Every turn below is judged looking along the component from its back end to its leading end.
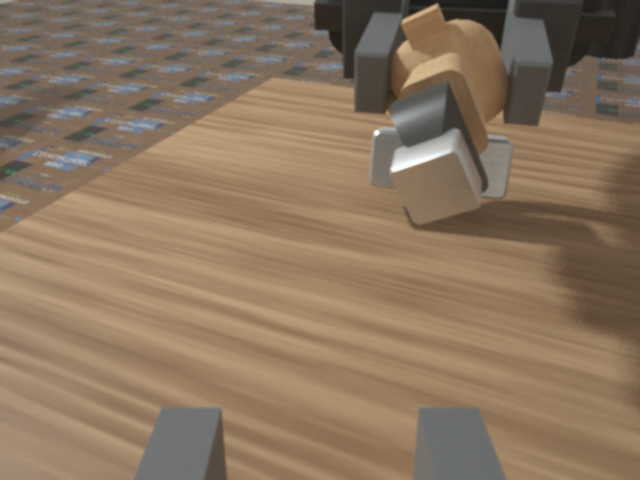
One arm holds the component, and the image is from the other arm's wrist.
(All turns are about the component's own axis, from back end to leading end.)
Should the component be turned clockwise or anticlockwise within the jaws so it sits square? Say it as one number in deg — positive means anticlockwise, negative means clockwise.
27
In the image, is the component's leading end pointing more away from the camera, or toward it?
Toward
